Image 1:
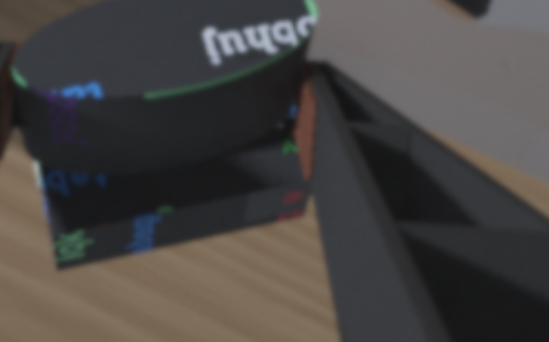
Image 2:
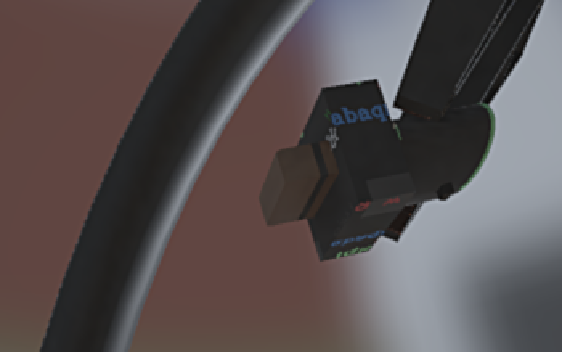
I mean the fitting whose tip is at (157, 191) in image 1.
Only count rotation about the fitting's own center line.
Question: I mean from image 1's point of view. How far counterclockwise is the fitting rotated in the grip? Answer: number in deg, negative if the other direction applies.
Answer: 17

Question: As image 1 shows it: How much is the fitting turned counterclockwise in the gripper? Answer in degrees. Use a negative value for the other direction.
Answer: 17

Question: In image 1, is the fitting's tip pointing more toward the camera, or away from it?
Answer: away

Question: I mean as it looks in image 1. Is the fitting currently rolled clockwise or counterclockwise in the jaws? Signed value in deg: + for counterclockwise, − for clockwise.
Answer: 17
